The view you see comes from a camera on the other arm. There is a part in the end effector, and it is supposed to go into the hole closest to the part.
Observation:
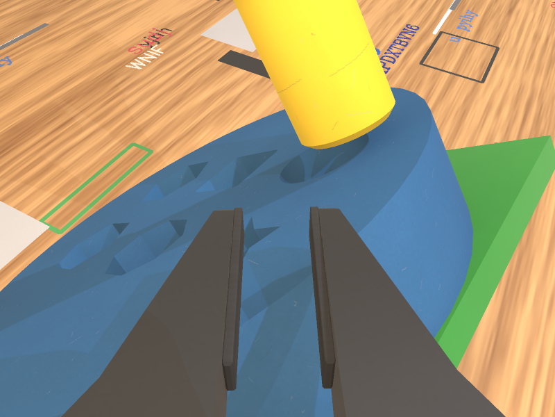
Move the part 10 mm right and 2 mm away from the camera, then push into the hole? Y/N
No. That move goes the wrong way. Shift the part 10 mm left and 2 mm away from the camera. Then push it straight in.

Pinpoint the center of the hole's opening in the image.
[323, 156]

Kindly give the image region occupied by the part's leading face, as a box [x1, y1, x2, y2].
[310, 107, 390, 148]

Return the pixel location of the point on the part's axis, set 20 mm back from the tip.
[320, 59]

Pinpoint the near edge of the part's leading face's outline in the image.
[356, 138]

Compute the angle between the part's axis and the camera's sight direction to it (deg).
74

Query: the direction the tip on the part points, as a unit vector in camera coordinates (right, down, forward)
[0.43, 0.83, 0.35]

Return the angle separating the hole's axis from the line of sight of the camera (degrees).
72

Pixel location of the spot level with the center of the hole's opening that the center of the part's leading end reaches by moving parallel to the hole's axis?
[356, 143]

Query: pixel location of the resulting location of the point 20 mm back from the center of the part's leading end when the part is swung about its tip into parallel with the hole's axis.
[318, 60]
